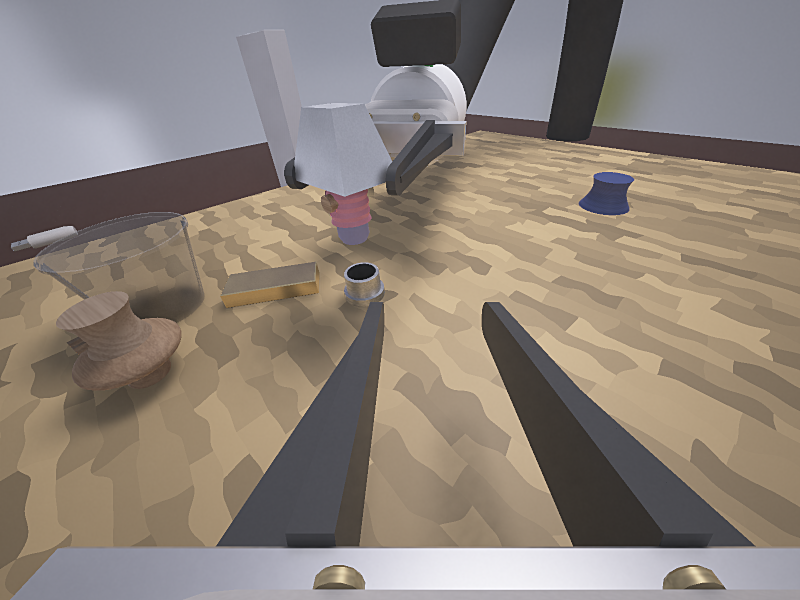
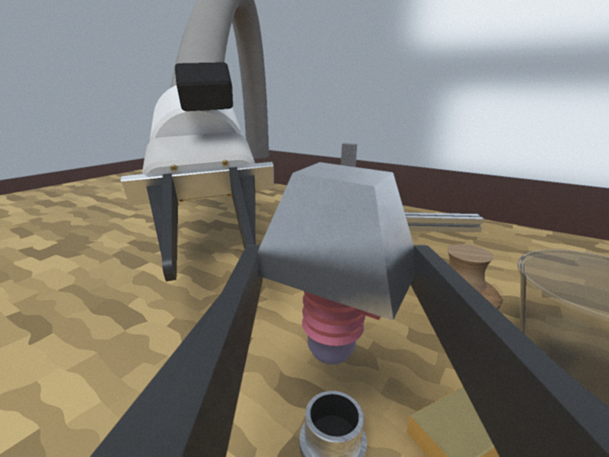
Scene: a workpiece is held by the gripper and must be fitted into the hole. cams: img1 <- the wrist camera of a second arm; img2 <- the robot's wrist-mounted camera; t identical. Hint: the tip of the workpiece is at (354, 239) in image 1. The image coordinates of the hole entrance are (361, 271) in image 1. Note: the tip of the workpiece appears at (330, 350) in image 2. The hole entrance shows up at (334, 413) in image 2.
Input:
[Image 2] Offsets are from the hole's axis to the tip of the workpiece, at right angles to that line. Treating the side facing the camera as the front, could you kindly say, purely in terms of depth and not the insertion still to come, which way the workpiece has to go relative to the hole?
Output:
Toward the front

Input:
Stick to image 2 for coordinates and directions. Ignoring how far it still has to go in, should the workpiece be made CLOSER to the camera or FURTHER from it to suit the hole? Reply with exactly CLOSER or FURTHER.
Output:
CLOSER

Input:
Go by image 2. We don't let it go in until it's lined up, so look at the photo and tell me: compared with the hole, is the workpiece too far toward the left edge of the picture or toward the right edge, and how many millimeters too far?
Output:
Toward the left edge, 2.6 mm

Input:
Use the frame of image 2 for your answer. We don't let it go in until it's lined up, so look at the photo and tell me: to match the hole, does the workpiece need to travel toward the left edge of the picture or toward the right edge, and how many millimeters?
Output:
Toward the right edge, 2.6 mm

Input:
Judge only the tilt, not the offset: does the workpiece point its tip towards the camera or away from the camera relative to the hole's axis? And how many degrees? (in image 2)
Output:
2° away
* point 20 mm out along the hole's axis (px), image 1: (356, 243)
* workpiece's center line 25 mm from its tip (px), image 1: (347, 195)
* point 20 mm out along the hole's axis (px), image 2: (336, 373)
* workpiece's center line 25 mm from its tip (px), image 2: (335, 292)
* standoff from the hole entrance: 25.9 mm
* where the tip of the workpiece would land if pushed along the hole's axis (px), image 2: (328, 402)
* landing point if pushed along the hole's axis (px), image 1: (361, 276)

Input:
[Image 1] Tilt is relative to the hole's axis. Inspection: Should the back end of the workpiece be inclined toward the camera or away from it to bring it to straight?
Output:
The back end should be inclined 2° toward the camera.

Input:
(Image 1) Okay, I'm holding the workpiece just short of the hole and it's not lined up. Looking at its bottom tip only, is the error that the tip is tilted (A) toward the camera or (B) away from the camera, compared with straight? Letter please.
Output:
A
